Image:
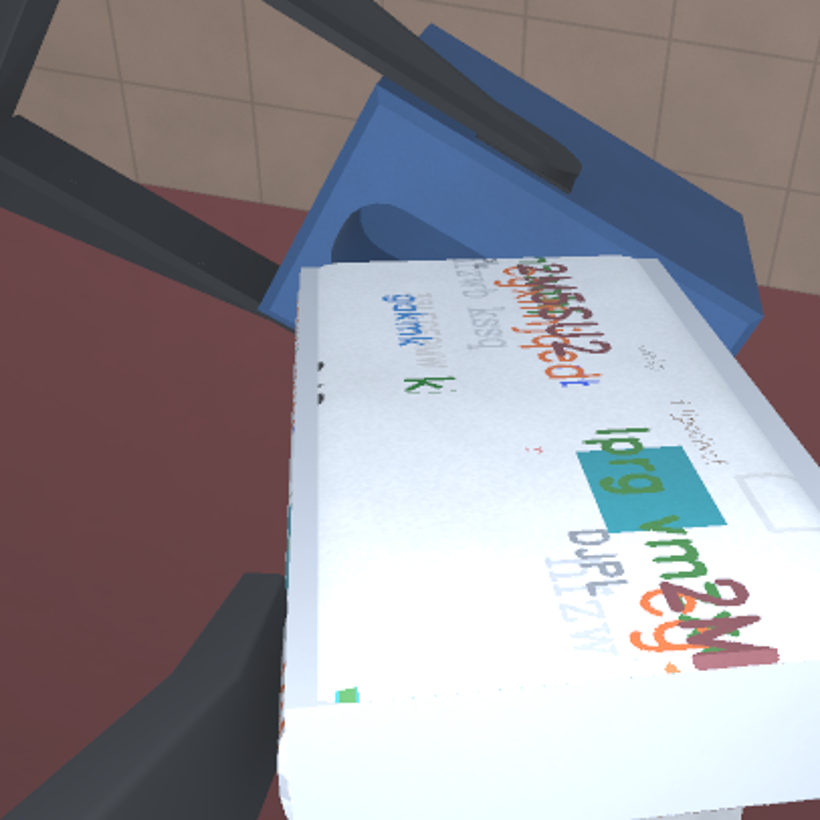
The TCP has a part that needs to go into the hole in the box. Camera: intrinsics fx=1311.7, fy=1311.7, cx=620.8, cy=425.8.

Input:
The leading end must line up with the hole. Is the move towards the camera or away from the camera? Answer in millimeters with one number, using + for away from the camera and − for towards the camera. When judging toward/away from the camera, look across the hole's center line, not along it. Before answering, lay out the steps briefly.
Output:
Leading end at (481, 307), hole at (483, 313)
Gap along the axis ≈ 36.0 mm
Pushed straight in, it lands at (501, 243)
Its miss has a component of 71.3 px towards the camera
Scale that way ≈ 4.52 px/mm
Offset = 71.3 / 4.52 = 15.8 mm
Answer: 15.8

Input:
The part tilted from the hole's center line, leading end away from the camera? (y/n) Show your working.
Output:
Leading end at (481, 307)
50 mm back along its center line: (518, 420)
If it were straight, that would be at (441, 431)
The difference has a component of 29.5 px towards the camera
At about 6.1 px/mm, that's 29.5 / 6.1 = 4.8 mm
Its rear end leans asin(4.8 / 50) = 6° that way, so its leading end points away from the camera
Answer: yes

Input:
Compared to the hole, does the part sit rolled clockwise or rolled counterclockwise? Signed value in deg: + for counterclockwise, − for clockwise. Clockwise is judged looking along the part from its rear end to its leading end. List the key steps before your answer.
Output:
Across its leading end, its midline runs from (300, 313) to (652, 301)
Matched to the hole, that would run from (319, 226) to (627, 380)
So it's rolled about 29° counterclockwise
Answer: 29

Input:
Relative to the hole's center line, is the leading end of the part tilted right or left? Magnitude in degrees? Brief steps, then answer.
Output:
Leading end at (481, 307)
50 mm back along its center line: (518, 420)
If it were straight, that would be at (441, 431)
The difference has a component of 70.2 px right
At about 6.88 px/mm, that's 70.2 / 6.88 = 10.2 mm
Its rear end leans asin(10.2 / 50) = 12° that way, so its leading end points left
Answer: 12° left
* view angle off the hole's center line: 22°
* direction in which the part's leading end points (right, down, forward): [-0.21, -0.41, 0.89]
